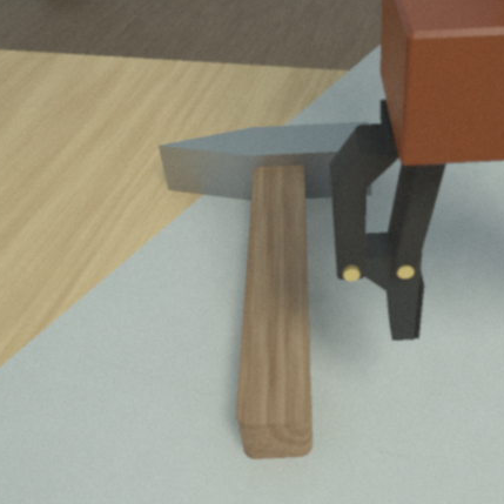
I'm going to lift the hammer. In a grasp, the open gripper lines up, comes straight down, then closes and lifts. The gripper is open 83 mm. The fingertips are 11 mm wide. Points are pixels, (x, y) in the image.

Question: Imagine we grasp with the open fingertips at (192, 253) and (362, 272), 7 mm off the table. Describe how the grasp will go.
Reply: It swings in the fingers, since they grip too far from its center of mass.
